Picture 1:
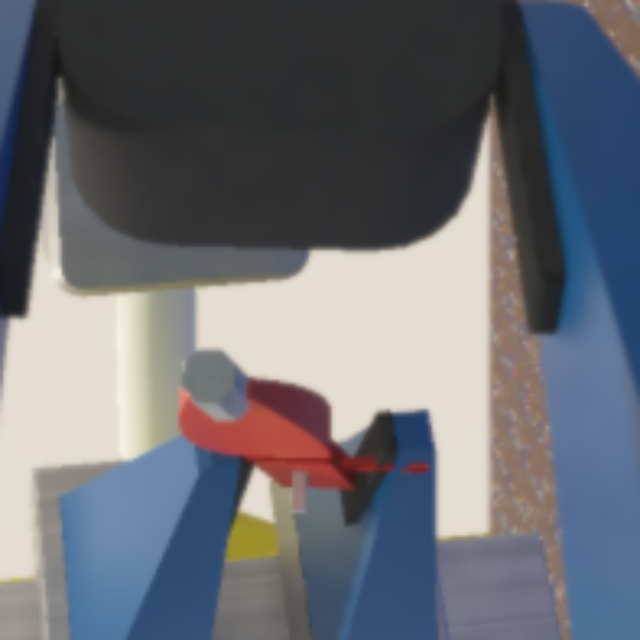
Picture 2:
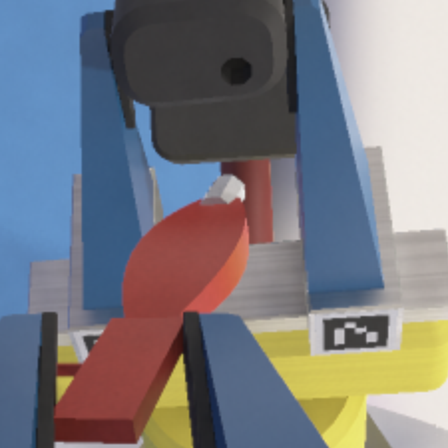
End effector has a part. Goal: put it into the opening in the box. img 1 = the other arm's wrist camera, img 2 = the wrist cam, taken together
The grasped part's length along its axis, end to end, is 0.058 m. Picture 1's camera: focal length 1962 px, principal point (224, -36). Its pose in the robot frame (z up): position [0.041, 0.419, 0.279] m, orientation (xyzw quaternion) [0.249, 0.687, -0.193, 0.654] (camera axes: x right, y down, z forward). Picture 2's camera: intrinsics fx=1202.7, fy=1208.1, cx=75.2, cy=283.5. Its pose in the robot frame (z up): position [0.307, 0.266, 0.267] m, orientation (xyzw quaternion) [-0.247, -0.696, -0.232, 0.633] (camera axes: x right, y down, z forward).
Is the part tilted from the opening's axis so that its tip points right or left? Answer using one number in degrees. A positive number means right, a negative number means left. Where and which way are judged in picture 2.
12
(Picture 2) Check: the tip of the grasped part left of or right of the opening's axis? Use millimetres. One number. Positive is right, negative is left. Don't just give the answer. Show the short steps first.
Tip at (228, 190), opening at (236, 71)
Gap along the axis ≈ 29.9 mm
Pushed straight in, it lands at (224, 71)
Its miss has a component of 11.5 px left
Scale that way ≈ 6.88 px/mm
Offset = 11.5 / 6.88 = 1.7 mm
=> -1.7
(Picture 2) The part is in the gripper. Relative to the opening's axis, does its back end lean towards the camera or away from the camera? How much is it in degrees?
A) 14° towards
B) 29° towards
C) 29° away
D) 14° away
A
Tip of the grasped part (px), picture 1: (208, 376)
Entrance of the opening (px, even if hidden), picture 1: (187, 178)
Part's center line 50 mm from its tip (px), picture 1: (307, 465)
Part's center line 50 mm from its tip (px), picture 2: (117, 386)
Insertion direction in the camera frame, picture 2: [0.08, -0.64, 0.77]
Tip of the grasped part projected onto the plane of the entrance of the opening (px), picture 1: (213, 176)
